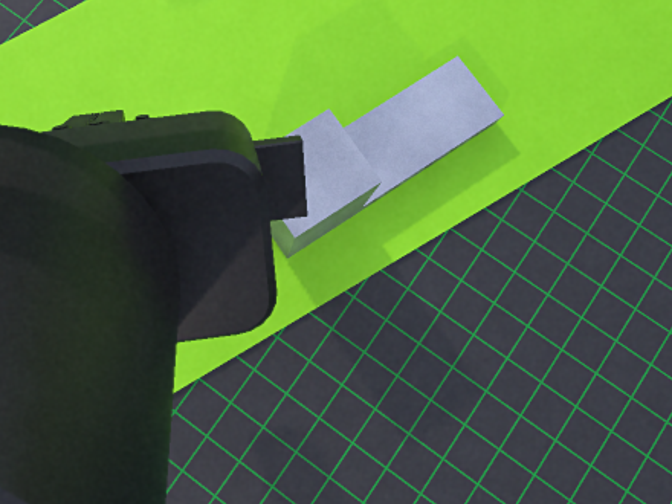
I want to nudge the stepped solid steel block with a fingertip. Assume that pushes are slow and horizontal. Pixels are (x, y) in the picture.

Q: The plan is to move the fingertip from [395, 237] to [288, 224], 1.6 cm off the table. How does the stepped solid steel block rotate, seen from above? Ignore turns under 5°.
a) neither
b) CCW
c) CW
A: c

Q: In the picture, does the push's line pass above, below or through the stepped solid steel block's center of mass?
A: Below it

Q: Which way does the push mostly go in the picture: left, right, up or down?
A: left
